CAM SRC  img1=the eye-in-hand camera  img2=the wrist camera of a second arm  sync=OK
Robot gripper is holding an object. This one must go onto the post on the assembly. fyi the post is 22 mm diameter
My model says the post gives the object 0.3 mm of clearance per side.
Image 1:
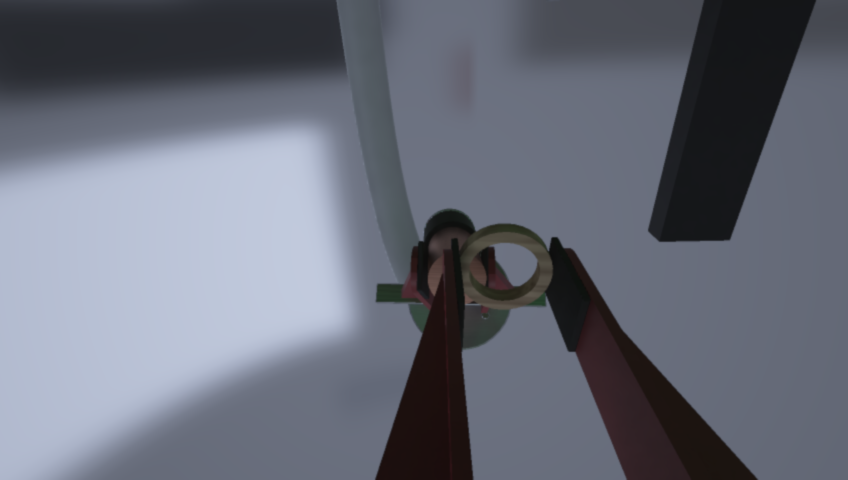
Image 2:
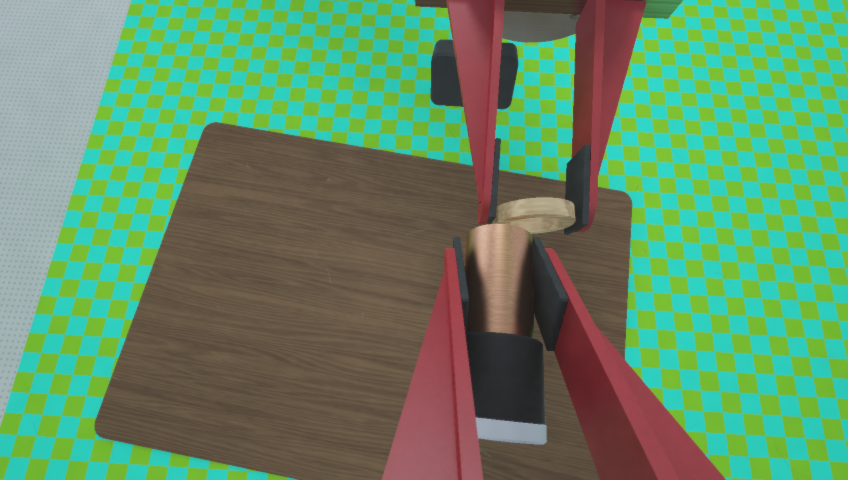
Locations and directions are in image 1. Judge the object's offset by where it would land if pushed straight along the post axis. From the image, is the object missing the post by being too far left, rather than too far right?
No
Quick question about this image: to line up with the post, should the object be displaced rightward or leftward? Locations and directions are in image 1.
It should be displaced leftward.
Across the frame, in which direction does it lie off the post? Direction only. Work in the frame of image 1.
right
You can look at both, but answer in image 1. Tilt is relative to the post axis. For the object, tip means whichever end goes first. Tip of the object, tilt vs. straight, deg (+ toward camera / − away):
10°
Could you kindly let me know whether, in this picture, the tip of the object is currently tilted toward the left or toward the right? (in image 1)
The tip is tilted toward the right.
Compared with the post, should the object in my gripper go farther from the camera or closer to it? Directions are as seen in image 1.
It should go farther from the camera.
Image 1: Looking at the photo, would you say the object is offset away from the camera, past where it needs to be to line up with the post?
No
